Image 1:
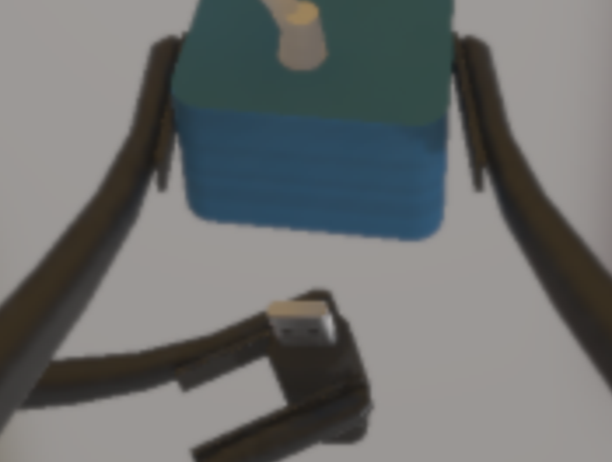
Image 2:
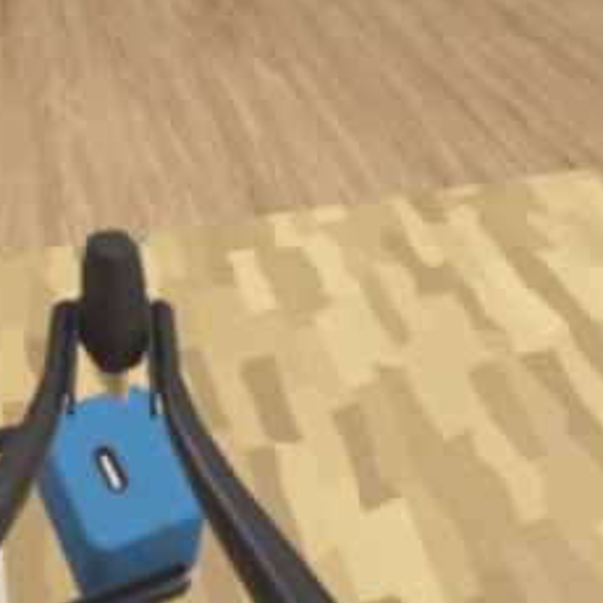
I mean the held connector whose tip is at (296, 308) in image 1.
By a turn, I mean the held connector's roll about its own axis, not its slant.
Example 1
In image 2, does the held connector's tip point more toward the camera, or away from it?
away
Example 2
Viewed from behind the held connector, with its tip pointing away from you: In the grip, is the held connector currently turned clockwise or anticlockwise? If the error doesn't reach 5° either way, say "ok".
anticlockwise
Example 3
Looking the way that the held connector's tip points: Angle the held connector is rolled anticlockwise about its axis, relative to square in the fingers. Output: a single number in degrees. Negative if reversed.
26
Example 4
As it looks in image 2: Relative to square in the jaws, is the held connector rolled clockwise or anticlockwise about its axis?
anticlockwise
